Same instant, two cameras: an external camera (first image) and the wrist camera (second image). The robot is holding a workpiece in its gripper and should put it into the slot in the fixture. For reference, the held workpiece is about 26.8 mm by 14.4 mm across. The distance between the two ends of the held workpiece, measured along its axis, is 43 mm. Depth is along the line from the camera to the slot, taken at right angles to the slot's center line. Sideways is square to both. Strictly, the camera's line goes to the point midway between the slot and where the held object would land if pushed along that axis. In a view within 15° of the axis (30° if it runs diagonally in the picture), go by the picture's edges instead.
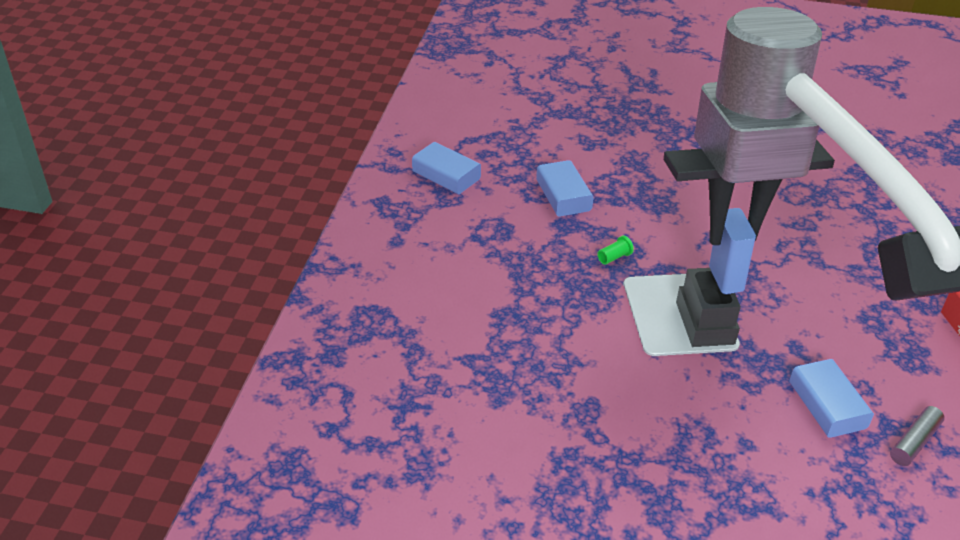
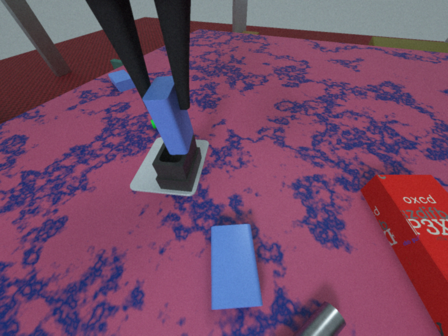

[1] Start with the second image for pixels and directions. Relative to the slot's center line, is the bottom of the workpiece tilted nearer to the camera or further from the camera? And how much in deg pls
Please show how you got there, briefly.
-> If it were straight, the workpiece would be seen about 50° from end-on
It's seen about 50° from end-on
Its upper end leans 50 - 50 = 0°
Answer: 0°
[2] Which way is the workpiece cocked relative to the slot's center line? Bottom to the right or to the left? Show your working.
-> Bottom at x=181, y=141
30 mm back along its center line: x=168, y=106
If it were straight, that would be at x=171, y=105
The difference has a component of 3.6 px to the left
At about 1.63 px/mm, that's 3.6 / 1.63 = 2.2 mm
Its upper end leans asin(2.2 / 30) = 4° that way, so its bottom points to the right
Answer: right
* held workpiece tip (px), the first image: x=726, y=277
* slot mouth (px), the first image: x=713, y=287
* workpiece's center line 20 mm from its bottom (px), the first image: x=731, y=252
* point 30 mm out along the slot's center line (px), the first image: x=722, y=249
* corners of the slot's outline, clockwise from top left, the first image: x=693, y=271, x=720, y=270, x=734, y=303, x=706, y=305
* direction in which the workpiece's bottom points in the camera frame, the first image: [0.03, 0.71, 0.70]
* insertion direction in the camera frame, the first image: [-0.02, 0.75, 0.67]
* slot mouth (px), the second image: x=174, y=148
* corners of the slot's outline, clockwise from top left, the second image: x=170, y=135, x=189, y=137, x=179, y=163, x=157, y=161
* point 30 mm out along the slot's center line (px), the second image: x=163, y=115
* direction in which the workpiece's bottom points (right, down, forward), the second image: [0.09, 0.62, 0.78]
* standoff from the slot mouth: 7.0 mm
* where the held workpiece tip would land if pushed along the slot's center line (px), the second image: x=183, y=148
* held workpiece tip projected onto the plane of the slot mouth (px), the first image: x=724, y=285
